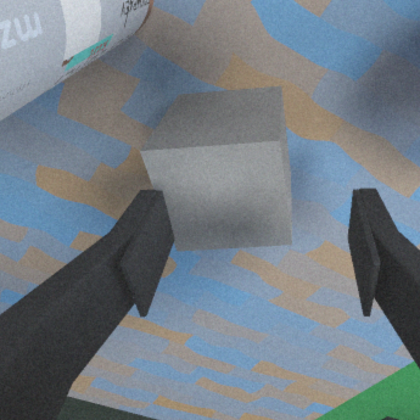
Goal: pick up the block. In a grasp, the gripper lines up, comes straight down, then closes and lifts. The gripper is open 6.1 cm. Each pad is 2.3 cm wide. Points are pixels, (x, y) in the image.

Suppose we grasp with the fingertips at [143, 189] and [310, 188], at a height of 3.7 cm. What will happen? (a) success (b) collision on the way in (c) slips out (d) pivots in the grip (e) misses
a
